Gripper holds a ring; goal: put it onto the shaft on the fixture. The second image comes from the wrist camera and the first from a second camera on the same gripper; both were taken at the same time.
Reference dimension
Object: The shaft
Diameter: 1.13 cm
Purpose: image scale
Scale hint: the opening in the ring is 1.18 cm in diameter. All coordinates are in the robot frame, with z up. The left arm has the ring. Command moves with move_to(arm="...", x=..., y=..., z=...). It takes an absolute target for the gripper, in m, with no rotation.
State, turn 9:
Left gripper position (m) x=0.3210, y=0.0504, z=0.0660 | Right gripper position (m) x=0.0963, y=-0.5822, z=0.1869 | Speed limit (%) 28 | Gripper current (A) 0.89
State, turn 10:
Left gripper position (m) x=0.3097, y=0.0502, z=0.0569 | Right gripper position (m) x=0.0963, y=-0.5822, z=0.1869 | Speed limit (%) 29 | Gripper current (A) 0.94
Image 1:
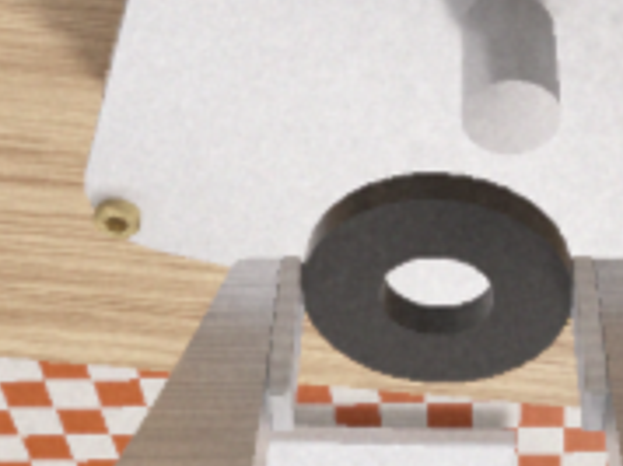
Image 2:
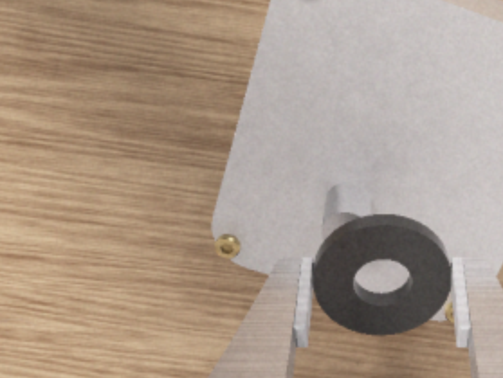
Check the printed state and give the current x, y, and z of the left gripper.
x=0.3097, y=0.0502, z=0.0569
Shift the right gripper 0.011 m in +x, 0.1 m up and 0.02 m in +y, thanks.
move_to(arm="right", x=0.1073, y=-0.5622, z=0.2869)
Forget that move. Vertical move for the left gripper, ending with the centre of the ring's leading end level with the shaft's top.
move_to(arm="left", x=0.3097, y=0.0502, z=0.0374)
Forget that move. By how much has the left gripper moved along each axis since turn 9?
x=-0.0113, y=-0.0002, z=-0.0091
